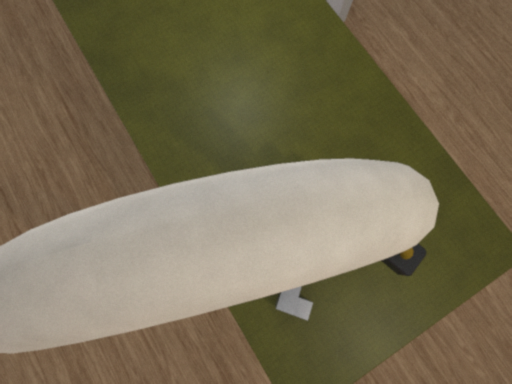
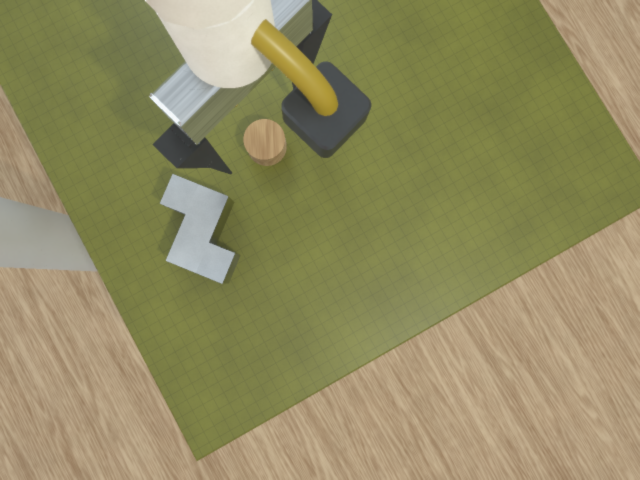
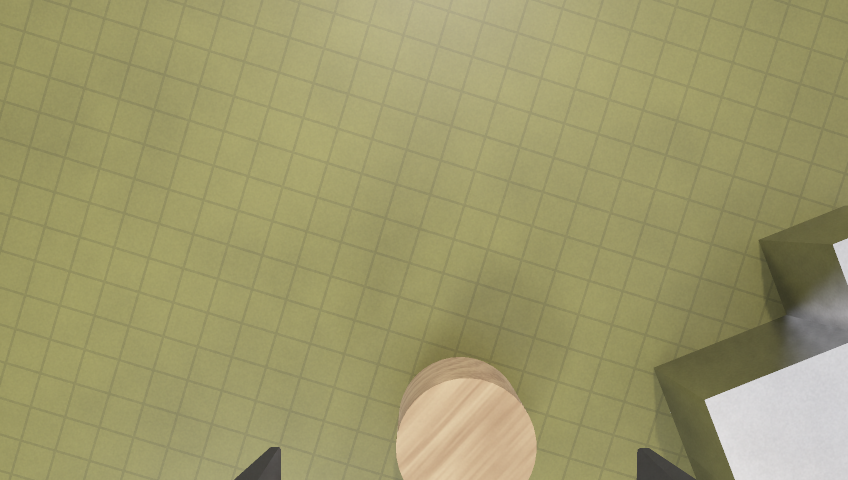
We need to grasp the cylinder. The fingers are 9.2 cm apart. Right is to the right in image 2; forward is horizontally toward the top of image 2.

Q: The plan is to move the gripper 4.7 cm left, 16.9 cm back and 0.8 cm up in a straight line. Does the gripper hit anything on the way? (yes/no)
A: no
